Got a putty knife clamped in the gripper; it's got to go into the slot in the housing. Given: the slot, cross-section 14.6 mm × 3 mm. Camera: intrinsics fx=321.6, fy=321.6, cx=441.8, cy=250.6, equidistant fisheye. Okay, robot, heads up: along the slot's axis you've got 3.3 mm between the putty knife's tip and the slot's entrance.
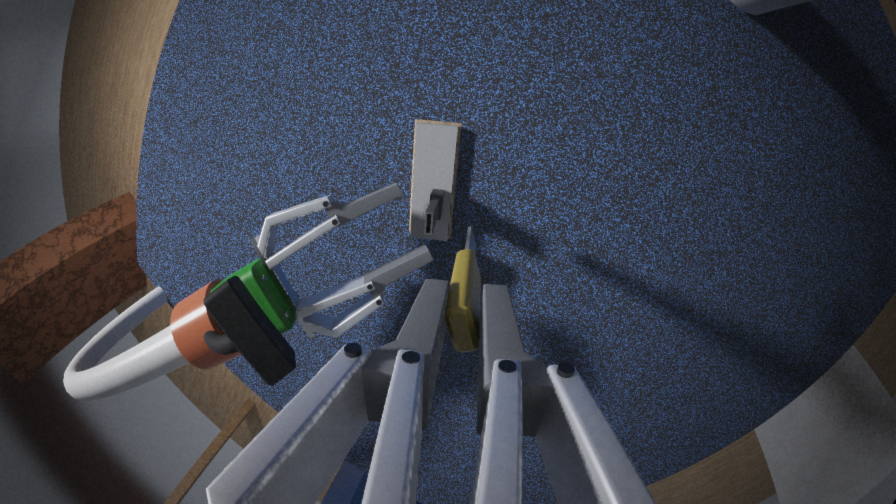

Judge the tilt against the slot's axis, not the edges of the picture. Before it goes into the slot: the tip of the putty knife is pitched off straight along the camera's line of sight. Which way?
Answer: Away from the lens
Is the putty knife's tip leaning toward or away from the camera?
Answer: It's leaning away from the camera.
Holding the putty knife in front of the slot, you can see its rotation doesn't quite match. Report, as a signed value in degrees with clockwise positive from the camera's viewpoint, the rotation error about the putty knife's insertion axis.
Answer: -19.9 degrees
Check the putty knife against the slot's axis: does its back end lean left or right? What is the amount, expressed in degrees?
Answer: left, 1.5 degrees
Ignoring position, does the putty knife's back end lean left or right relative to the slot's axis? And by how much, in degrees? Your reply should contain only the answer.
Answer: left, 1.5 degrees
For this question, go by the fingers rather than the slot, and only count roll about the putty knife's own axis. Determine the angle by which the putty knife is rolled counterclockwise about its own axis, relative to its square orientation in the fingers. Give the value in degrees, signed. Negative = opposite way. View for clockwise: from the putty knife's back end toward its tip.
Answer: 17.3
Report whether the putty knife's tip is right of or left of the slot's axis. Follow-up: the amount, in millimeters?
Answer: right, 31.0 mm
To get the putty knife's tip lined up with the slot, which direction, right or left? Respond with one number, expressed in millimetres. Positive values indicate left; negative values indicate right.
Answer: 31.0
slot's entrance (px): (428, 223)
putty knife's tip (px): (472, 232)
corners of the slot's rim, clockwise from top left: (427, 213), (431, 214), (430, 233), (425, 232)
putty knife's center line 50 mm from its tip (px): (469, 260)
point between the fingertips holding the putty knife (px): (464, 305)
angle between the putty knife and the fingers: 2.0 degrees
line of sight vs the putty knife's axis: 17.9 degrees
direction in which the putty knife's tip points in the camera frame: [0.12, -0.36, 0.93]
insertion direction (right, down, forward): [0.11, -0.44, 0.89]
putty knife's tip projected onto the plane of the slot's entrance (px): (472, 230)
